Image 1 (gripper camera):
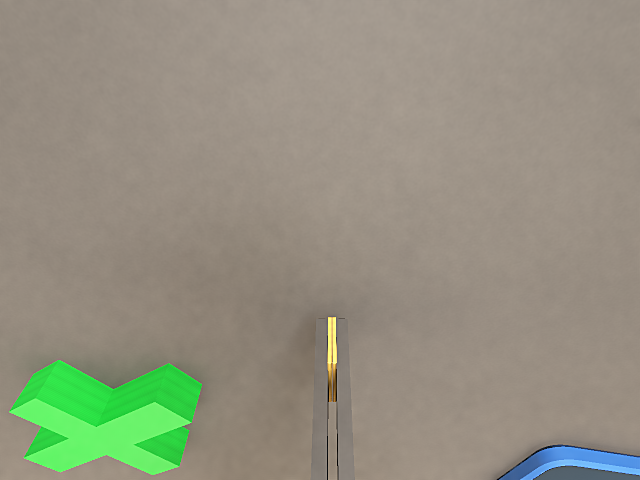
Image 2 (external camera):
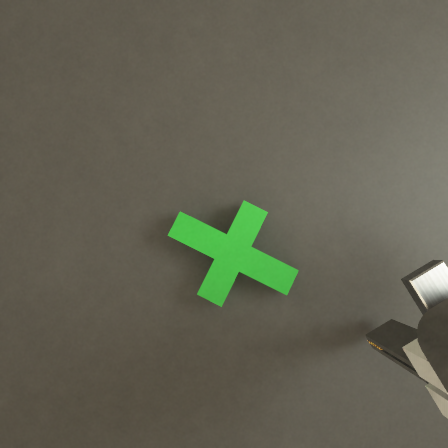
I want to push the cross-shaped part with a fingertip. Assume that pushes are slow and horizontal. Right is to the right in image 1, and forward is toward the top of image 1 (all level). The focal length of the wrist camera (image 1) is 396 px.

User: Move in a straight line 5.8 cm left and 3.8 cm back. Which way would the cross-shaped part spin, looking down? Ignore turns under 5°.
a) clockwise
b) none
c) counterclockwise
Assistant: b

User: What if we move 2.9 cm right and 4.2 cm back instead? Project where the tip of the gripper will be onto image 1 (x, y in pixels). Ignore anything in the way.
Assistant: (414, 414)

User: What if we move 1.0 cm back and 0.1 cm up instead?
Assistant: (331, 362)

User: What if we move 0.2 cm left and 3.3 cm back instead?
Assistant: (325, 399)

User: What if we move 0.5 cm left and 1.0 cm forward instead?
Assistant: (314, 314)
